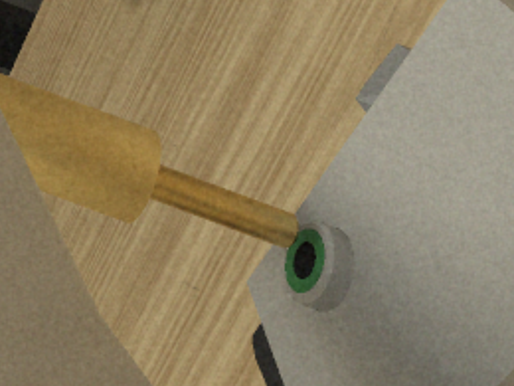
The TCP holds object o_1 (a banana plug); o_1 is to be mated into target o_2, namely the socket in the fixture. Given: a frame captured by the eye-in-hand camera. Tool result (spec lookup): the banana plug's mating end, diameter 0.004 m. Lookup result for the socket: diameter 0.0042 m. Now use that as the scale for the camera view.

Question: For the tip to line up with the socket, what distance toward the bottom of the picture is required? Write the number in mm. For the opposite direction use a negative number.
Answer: 2.4
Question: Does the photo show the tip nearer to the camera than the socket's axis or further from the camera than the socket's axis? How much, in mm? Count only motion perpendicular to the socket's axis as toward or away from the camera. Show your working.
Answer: Tip at (292, 232), socket at (304, 260)
Gap along the axis ≈ 3.8 mm
Pushed straight in, it lands at (323, 244)
Its miss has a component of 14.6 px nearer to the camera
Scale that way ≈ 5.4 px/mm
Offset = 14.6 / 5.4 = 2.7 mm
=> 2.7 mm nearer
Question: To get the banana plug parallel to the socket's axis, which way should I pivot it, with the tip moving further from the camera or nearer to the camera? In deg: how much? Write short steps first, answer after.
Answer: If it were straight, the banana plug would be seen about 59° from end-on
It's seen about 63° from end-on
Its tail end leans 63 - 59 = 4° further from the camera, so its tip points nearer to the camera
=> 4° further
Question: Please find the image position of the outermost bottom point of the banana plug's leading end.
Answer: (289, 244)
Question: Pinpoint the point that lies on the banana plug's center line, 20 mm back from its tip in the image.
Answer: (122, 169)
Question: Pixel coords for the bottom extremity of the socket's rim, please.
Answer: (299, 278)
